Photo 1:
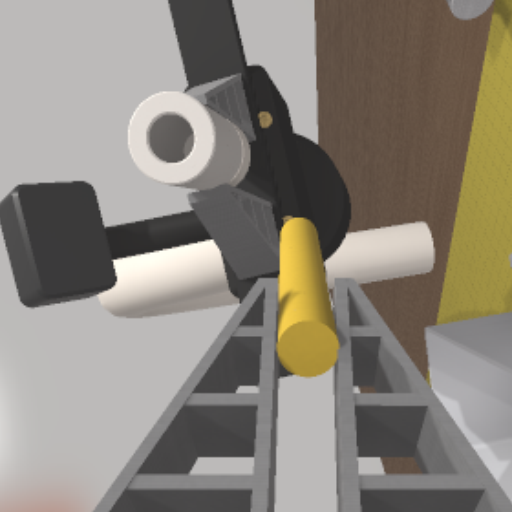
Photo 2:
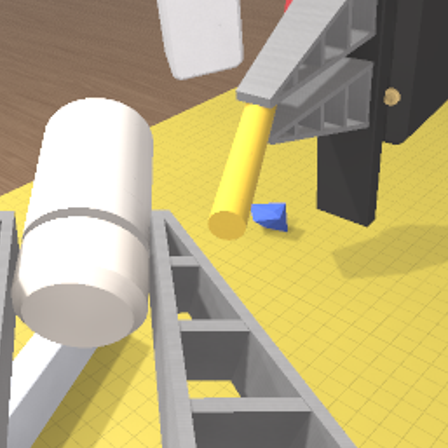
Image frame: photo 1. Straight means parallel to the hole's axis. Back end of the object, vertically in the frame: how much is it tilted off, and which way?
13°, down

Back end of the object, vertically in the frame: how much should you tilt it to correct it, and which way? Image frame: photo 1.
13°, up

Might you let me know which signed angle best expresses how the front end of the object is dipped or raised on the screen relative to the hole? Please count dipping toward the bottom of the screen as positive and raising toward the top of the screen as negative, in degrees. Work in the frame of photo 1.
-13°

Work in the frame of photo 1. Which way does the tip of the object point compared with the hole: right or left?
Left

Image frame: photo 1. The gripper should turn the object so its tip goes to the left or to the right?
So the tip goes to the right.

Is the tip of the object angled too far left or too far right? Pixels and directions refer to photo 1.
Too far left

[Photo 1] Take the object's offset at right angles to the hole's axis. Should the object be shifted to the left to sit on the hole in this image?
Yes

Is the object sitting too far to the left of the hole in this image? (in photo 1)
No

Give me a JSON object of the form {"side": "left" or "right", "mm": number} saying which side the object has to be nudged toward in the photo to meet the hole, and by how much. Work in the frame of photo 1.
{"side": "left", "mm": 28}

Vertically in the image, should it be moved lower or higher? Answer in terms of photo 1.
Higher
